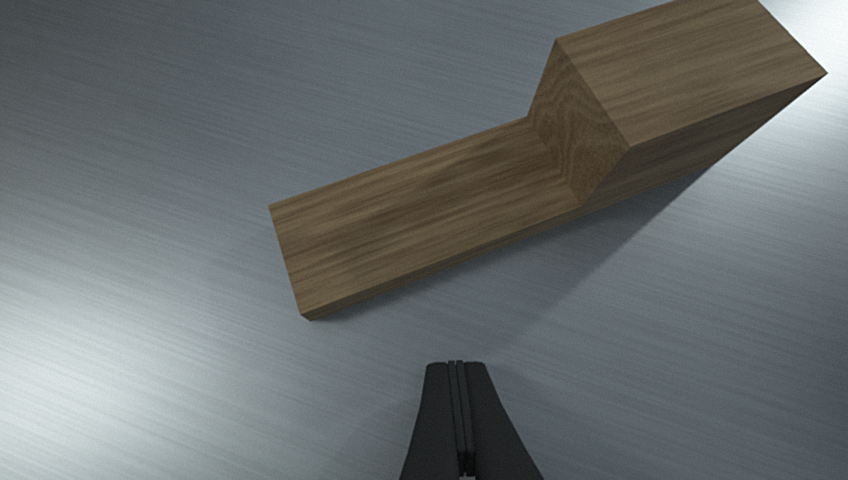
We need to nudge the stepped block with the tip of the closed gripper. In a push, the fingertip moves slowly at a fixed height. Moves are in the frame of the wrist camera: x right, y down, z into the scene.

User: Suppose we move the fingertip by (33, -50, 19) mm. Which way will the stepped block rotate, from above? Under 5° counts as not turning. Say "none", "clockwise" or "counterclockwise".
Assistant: clockwise
